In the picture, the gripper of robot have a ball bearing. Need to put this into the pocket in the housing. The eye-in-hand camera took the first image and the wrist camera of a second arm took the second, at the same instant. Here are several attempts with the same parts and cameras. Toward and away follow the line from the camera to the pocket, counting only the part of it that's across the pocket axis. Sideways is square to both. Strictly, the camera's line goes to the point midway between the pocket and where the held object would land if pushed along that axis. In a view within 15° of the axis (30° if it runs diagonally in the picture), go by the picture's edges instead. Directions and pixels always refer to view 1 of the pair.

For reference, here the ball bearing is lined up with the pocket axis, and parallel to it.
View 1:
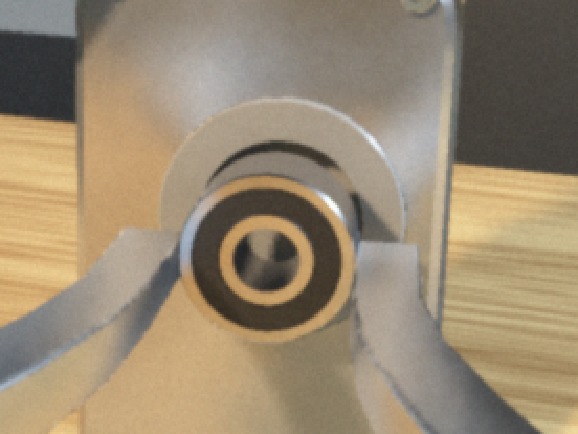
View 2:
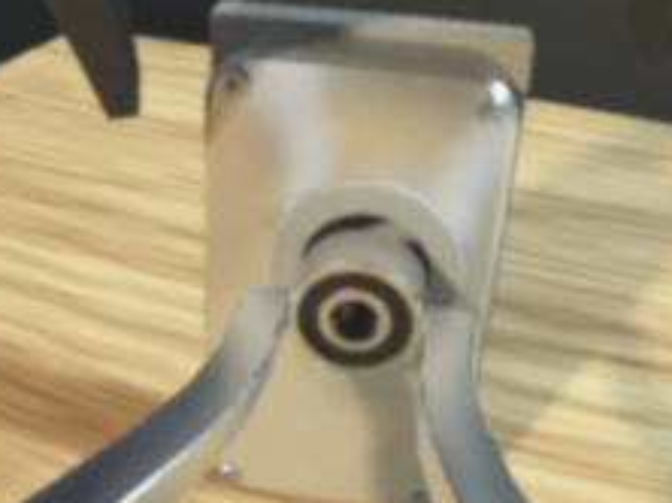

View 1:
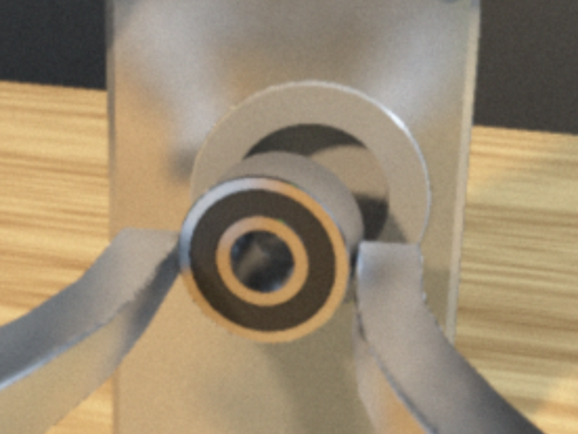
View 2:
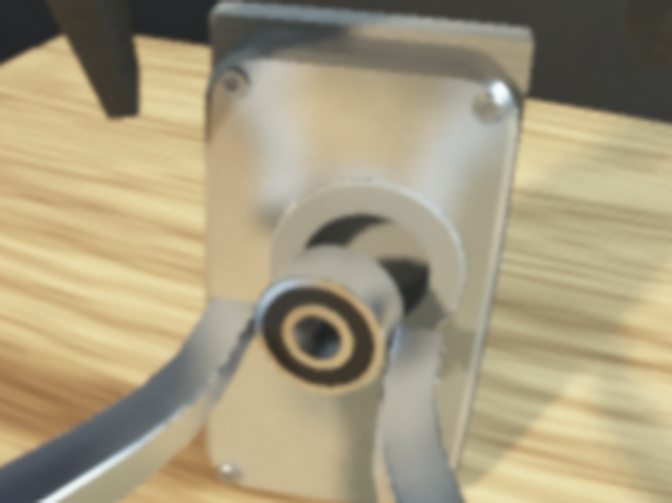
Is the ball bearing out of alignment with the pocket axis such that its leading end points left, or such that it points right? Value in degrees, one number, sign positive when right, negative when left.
11

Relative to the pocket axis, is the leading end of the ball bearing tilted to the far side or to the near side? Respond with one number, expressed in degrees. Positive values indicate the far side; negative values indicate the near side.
0

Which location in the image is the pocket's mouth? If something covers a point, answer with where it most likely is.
[310, 199]

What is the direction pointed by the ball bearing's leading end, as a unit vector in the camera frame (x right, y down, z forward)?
[0.17, -0.21, 0.96]

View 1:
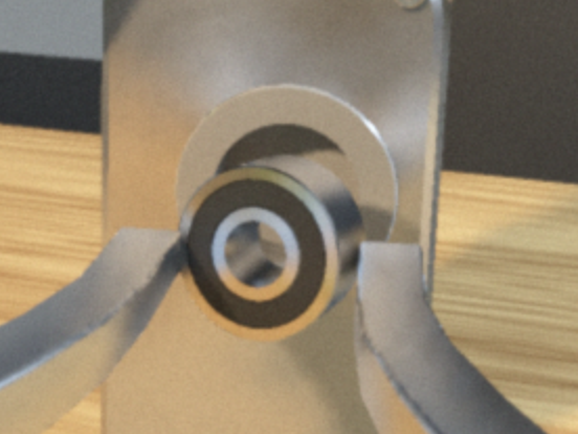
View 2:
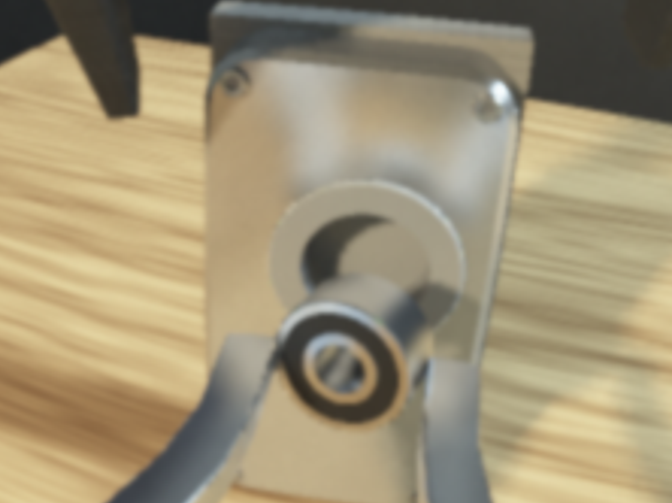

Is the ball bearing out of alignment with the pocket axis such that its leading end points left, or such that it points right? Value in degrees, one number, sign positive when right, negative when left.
17

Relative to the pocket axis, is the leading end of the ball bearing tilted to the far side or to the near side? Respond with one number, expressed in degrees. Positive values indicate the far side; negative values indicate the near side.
0

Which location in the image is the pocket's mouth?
[285, 196]

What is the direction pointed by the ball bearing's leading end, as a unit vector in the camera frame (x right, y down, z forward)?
[0.30, -0.05, 0.95]

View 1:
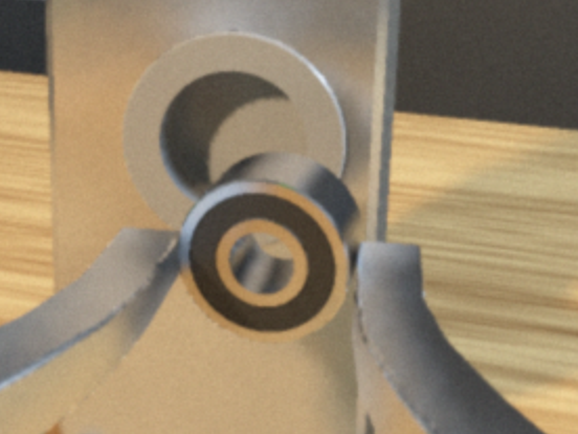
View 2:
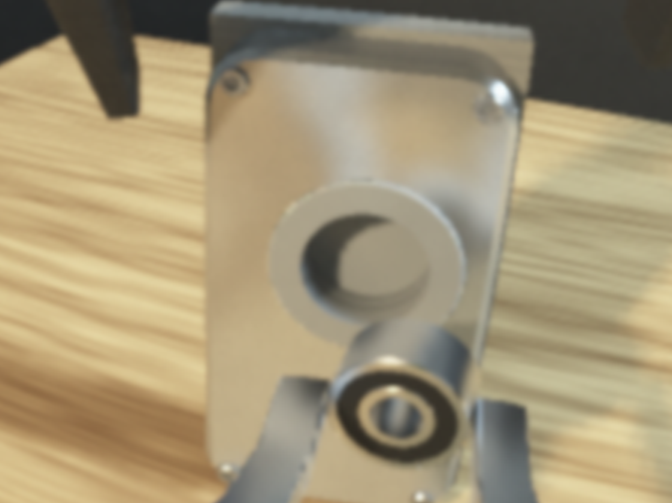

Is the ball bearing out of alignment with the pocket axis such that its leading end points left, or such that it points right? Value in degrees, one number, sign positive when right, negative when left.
6

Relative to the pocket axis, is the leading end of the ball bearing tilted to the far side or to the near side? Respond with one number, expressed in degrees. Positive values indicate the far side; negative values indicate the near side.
-5

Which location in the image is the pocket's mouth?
[233, 143]

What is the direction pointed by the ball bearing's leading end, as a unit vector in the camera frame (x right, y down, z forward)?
[0.17, -0.26, 0.95]

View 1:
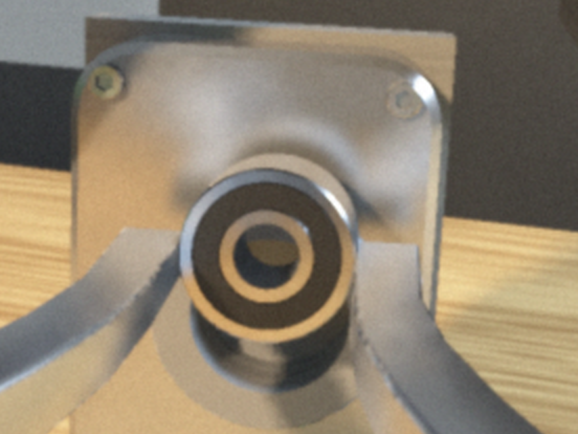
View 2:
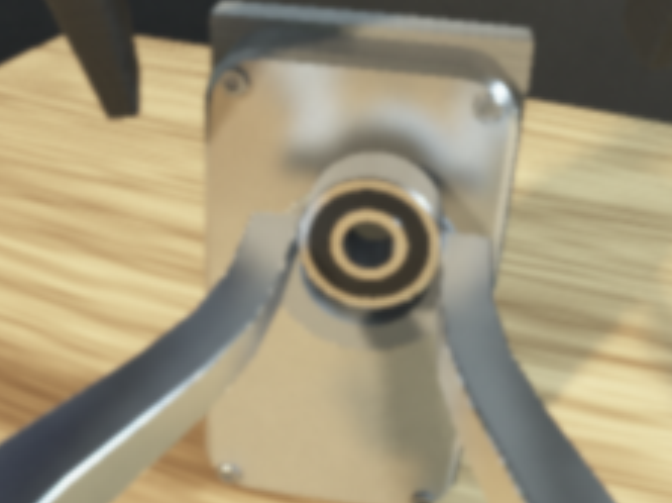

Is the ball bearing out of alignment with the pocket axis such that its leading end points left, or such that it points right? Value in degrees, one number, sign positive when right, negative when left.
1

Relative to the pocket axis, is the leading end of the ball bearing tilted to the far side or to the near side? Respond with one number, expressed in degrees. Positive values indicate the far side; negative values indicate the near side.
3

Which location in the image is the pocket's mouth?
[269, 317]

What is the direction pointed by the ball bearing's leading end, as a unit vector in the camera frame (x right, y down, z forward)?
[0.03, -0.10, 0.99]
